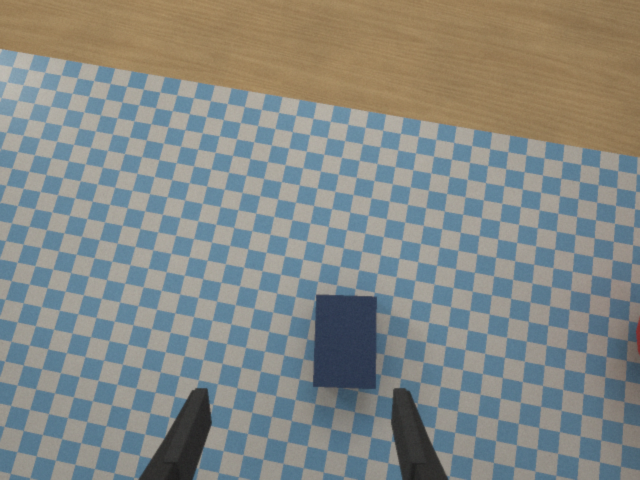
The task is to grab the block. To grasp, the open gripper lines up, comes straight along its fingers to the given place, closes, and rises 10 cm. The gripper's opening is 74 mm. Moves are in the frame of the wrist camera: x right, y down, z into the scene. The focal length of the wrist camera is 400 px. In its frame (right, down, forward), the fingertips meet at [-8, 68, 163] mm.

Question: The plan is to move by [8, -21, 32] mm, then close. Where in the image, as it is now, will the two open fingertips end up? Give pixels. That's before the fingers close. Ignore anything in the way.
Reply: [243, 335] and [395, 335]

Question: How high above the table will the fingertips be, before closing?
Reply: 26 mm

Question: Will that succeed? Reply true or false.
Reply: false

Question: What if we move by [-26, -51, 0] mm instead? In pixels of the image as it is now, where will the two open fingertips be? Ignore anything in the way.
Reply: [146, 280] and [327, 280]

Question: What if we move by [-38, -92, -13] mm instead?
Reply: [99, 174] and [296, 173]

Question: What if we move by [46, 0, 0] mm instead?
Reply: [322, 404] and [504, 405]

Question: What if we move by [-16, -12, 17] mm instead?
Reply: [186, 364] and [350, 364]

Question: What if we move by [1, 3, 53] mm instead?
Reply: [239, 371] and [376, 371]

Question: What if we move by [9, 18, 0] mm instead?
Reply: [232, 450] and [413, 451]
